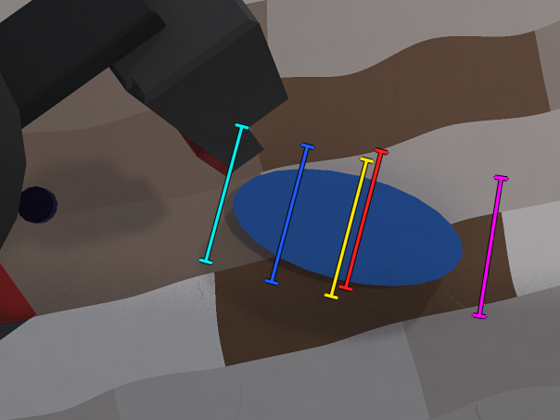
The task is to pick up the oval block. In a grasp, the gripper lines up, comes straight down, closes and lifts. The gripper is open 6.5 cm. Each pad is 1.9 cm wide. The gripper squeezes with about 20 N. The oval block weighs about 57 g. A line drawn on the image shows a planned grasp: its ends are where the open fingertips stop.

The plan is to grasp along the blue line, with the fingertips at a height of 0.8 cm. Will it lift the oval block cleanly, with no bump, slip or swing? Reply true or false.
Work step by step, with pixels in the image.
Open fingertips: (271, 282) and (307, 146)
Way in: clear.
The fingers overlap it by 0.8 cm from their tips.
Width at the pads: 4.3 cm
Once gripped, the pads press on it about 10° from head-on.
Weight: about 57 g
Center of mass: (347, 228), 2.7 cm horizontally from the middle of where it's gripped
The pads can hold that.
Answer: true
